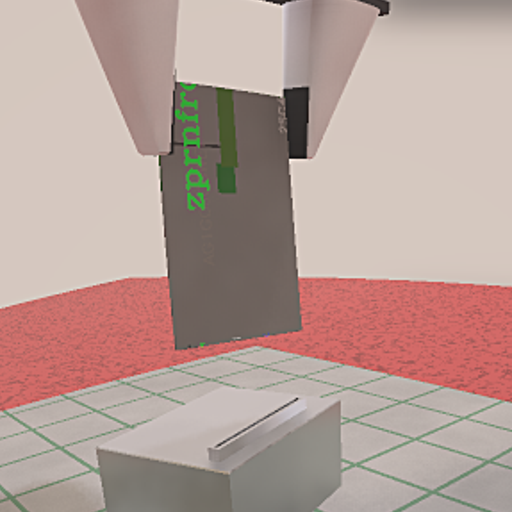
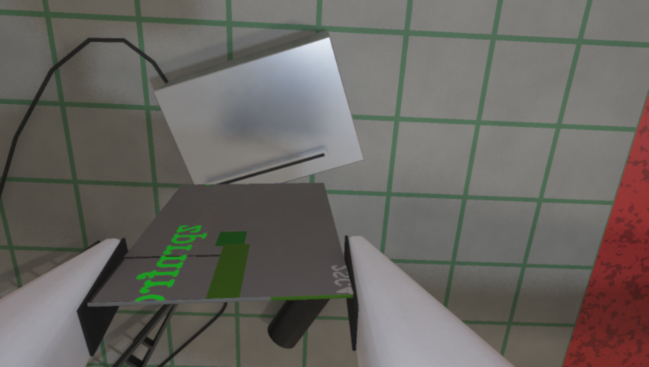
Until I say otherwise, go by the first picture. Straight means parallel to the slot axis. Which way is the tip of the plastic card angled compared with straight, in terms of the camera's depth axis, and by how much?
Toward the camera, 7°

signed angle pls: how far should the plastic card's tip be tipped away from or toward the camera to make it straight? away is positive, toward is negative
+7°

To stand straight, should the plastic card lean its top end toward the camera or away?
toward

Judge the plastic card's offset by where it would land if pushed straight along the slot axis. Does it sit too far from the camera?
Yes.

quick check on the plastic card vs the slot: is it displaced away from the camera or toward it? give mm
away from the camera, 3.0 mm

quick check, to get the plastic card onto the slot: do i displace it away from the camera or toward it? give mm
toward the camera, 3.0 mm

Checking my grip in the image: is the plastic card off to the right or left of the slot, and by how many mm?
Left, 4.4 mm

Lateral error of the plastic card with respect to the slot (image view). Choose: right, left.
Left
